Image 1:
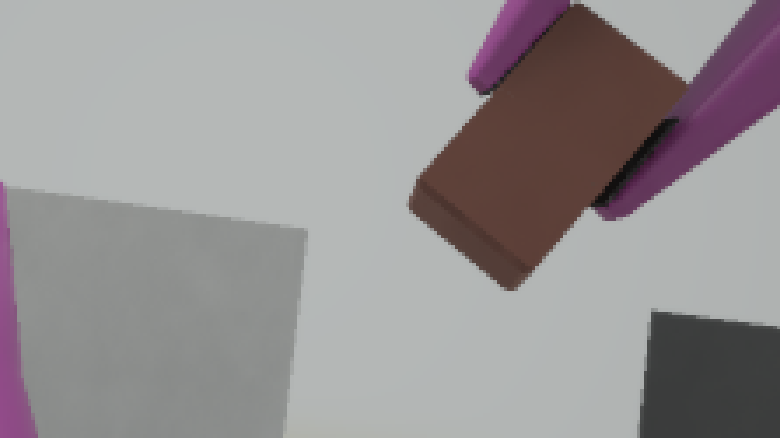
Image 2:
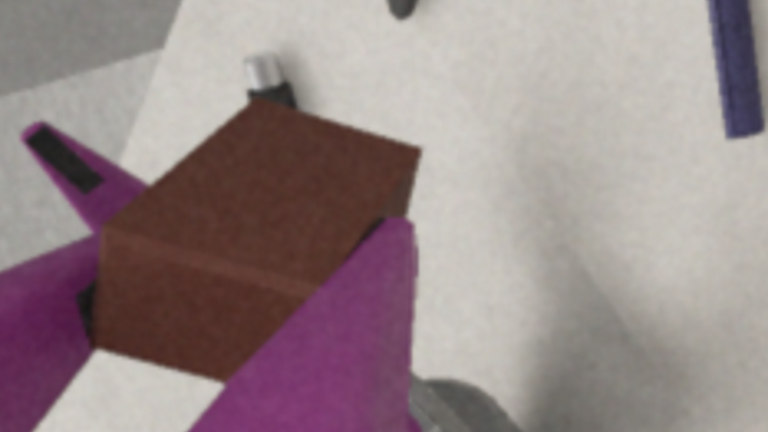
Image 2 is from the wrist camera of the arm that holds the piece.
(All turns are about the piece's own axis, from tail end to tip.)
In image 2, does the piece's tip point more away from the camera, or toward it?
Away

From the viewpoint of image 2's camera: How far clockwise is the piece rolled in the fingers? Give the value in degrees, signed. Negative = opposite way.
19
